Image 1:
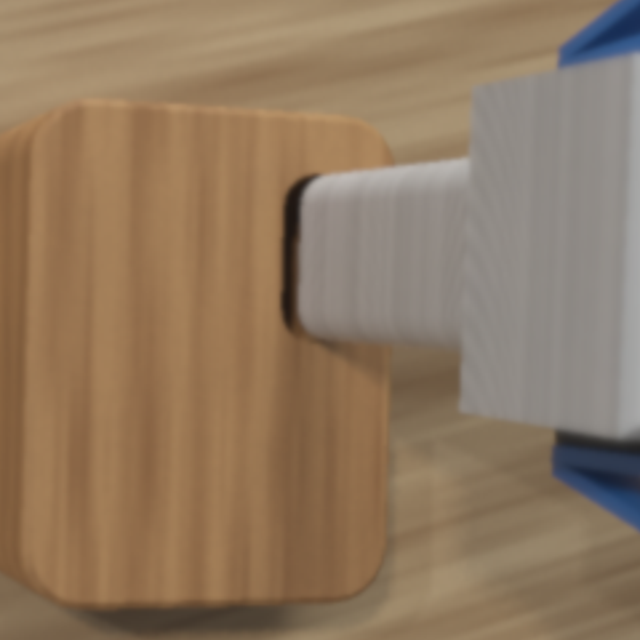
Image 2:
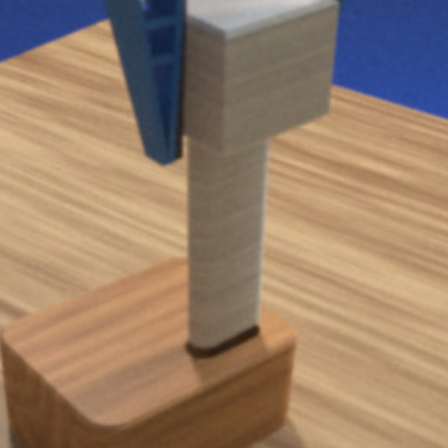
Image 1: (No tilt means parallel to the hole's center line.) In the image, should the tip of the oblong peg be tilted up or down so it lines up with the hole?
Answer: down
